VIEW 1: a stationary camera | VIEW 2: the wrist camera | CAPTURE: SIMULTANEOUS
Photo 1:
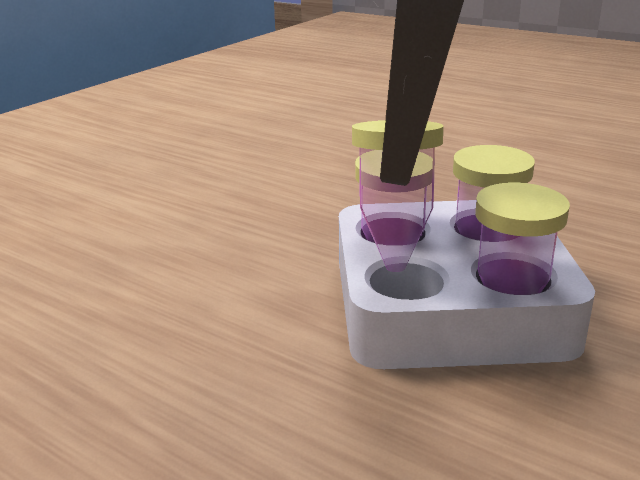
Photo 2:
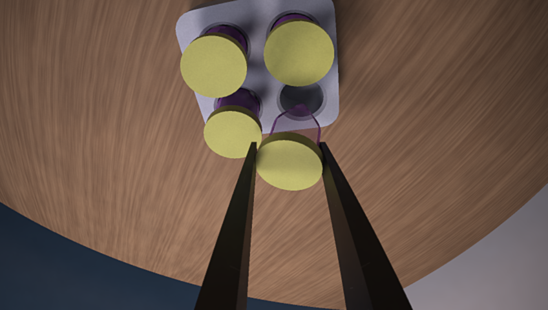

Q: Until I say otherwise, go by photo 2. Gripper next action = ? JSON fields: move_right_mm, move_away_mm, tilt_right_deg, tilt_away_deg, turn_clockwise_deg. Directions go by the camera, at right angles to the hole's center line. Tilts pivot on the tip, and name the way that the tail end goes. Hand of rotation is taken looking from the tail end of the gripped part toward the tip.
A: {"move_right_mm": 1.1, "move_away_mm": -4.1, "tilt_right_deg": 11, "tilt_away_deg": 1, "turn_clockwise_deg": 0}

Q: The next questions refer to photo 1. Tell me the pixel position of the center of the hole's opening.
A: (406, 276)

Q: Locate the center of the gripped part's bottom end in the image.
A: (395, 269)

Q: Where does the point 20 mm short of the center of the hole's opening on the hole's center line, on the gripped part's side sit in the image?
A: (408, 229)

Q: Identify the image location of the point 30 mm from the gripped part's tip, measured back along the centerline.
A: (396, 190)

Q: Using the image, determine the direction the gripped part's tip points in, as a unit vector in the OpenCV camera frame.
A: [0.02, 0.96, 0.29]

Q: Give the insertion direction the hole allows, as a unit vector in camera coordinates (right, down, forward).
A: [0.02, 0.88, 0.47]

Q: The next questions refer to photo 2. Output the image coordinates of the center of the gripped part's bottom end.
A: (301, 108)

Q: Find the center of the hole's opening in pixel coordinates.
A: (302, 99)

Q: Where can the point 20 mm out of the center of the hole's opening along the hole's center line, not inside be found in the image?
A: (305, 117)

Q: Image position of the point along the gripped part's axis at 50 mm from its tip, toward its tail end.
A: (289, 162)

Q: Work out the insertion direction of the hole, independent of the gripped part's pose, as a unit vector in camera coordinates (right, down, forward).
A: [0.00, -0.65, 0.76]

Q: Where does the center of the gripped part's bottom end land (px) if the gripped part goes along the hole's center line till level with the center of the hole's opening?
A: (301, 105)

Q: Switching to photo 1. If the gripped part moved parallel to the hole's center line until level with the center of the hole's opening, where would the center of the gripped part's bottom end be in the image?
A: (395, 275)
